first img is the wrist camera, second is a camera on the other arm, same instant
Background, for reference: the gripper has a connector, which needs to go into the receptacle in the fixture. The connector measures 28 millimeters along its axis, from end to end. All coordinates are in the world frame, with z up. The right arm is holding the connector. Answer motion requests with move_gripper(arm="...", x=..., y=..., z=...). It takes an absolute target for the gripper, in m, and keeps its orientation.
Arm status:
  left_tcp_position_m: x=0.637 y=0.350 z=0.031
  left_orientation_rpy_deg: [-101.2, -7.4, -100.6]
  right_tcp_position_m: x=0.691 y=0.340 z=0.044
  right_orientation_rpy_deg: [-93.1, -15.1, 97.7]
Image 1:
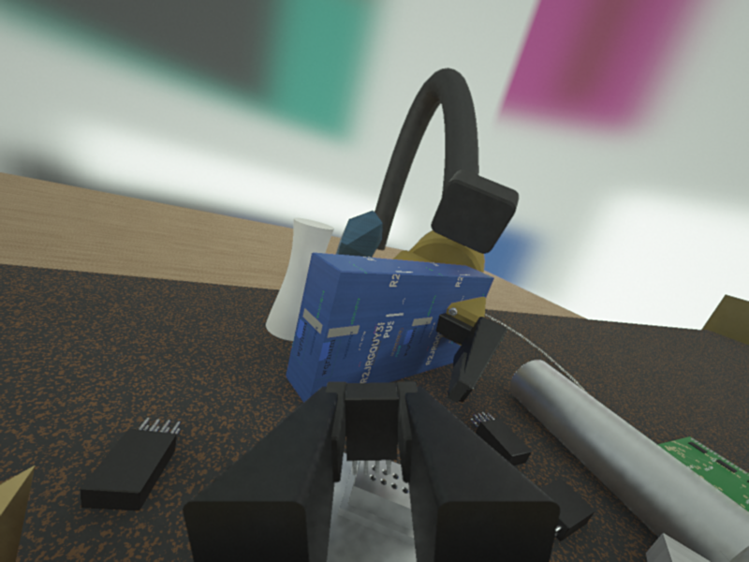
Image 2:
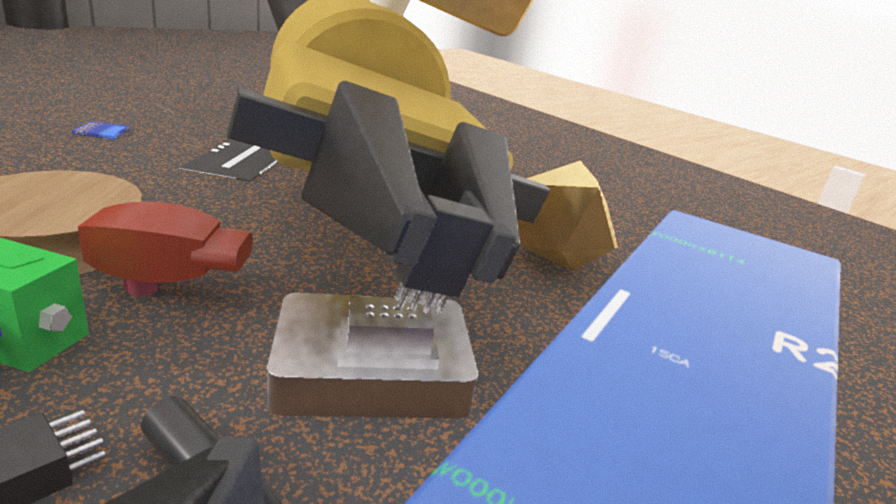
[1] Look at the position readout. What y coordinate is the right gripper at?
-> 0.340 m
